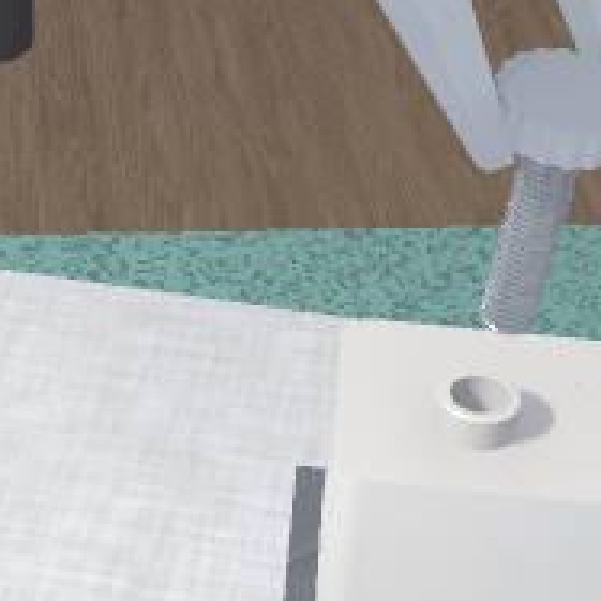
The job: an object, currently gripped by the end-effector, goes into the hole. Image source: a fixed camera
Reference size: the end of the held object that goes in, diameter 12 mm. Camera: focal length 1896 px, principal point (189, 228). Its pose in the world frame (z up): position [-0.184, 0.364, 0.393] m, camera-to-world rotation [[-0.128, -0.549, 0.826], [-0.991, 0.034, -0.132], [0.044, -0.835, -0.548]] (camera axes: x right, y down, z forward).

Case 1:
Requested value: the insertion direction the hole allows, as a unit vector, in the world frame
[0.00, 0.00, -1.00]

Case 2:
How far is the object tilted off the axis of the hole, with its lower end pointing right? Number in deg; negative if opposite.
-4.4

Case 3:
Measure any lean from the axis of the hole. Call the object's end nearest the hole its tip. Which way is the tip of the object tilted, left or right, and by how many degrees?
Left, 4.4 degrees

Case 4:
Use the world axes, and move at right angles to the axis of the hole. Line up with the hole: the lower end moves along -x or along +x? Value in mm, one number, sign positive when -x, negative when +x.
-1.5

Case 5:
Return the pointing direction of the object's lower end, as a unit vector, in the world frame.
[0.13, 0.03, -0.99]

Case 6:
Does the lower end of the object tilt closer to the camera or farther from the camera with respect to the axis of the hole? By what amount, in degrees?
Farther, 6.5 deg

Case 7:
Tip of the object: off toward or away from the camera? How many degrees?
Away, 6.5°
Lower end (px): (506, 317)
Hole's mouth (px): (480, 394)
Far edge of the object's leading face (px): (509, 300)
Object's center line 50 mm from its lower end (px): (558, 132)
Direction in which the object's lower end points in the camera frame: [-0.09, 0.76, 0.65]
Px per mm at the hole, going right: 4.6
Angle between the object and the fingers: 47.5 deg

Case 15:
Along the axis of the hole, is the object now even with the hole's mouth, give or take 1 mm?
No
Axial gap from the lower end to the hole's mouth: 21.8 mm
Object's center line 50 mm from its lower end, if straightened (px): (540, 113)
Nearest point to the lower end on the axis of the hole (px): (493, 314)
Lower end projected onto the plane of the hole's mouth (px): (492, 398)
